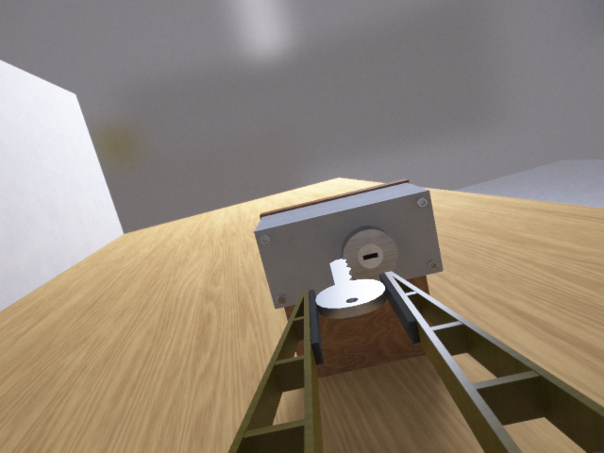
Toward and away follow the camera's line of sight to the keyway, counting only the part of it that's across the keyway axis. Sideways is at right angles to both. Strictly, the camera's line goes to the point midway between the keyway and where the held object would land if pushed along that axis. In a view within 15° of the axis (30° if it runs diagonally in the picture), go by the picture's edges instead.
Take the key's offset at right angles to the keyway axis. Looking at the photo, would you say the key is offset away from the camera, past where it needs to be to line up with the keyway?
No
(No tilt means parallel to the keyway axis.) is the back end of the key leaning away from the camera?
no
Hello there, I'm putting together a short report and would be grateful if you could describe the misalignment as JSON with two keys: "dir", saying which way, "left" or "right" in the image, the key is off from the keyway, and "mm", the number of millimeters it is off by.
{"dir": "left", "mm": 15.1}
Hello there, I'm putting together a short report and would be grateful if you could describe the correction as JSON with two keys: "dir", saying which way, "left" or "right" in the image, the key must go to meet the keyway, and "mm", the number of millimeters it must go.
{"dir": "right", "mm": 15.1}
